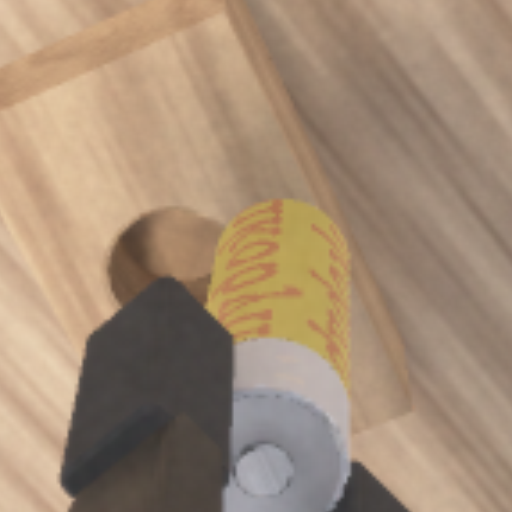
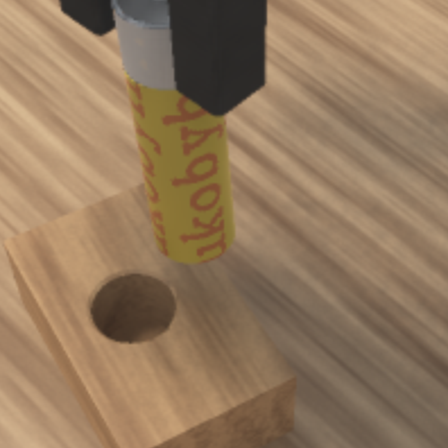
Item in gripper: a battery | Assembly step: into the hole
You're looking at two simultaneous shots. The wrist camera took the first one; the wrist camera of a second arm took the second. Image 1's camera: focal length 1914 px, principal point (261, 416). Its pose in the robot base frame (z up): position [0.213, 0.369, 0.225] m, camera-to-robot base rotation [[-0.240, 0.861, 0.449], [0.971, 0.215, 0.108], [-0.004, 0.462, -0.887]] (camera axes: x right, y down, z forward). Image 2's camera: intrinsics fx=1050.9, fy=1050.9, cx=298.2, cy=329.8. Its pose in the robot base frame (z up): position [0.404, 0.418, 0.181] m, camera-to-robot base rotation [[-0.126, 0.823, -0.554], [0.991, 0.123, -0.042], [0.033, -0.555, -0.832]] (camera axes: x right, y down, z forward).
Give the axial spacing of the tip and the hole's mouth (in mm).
11.2 mm
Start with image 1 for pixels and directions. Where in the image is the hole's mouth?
(175, 275)
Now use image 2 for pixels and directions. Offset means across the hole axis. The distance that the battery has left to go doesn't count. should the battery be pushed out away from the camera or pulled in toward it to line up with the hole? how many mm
pulled in toward the camera, 5.9 mm
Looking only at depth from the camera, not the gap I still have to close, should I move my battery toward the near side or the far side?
Toward the near side.
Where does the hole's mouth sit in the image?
(133, 305)
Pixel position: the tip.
(195, 234)
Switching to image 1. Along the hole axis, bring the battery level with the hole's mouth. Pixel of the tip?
(281, 222)
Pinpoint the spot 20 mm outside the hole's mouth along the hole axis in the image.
(166, 350)
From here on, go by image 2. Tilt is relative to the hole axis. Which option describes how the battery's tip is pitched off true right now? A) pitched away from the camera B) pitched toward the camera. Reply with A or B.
B
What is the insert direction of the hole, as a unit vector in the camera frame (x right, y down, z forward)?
[-0.03, 0.55, 0.83]
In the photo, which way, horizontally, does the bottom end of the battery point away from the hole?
Right
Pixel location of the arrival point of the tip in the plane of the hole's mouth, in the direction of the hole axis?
(198, 272)
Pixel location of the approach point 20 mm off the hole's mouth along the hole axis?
(121, 236)
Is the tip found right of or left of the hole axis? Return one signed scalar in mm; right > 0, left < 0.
12.4
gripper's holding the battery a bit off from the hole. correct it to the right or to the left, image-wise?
to the left
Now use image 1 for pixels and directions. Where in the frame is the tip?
(282, 261)
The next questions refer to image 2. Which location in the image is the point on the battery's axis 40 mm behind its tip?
(170, 52)
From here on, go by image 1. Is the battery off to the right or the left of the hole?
It's off to the right.
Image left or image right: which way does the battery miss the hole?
Image right
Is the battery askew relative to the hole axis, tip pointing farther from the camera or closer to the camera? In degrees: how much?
Farther, 3 deg
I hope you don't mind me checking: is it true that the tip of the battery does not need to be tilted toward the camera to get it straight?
No
